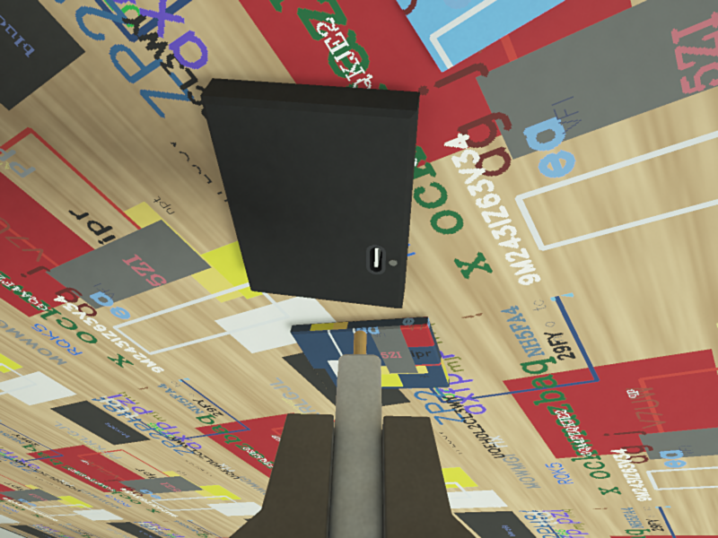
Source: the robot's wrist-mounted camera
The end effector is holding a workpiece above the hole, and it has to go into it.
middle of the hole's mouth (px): (376, 260)
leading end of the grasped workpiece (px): (360, 342)
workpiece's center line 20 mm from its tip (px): (358, 432)
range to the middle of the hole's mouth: 13.2 cm
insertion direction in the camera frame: [0.17, -0.74, 0.66]
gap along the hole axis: 30 mm
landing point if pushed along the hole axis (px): (379, 242)
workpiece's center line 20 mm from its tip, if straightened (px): (342, 433)

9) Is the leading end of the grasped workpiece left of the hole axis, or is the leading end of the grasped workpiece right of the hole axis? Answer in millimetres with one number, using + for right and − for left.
0

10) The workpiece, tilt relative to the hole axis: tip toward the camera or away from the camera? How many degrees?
4 deg away

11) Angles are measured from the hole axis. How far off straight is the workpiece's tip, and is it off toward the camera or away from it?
4°, away from the camera

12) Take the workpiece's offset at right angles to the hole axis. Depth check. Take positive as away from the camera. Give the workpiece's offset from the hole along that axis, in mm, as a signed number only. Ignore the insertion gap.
-6

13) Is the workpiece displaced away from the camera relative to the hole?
No

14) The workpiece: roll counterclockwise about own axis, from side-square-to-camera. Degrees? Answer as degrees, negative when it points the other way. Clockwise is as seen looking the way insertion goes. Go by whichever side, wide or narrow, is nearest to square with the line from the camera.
0

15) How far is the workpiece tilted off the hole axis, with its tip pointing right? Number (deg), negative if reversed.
-8

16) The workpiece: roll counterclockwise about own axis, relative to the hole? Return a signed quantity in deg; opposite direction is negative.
-1

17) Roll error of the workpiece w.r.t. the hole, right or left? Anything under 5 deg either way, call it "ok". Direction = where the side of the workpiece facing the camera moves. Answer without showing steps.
ok
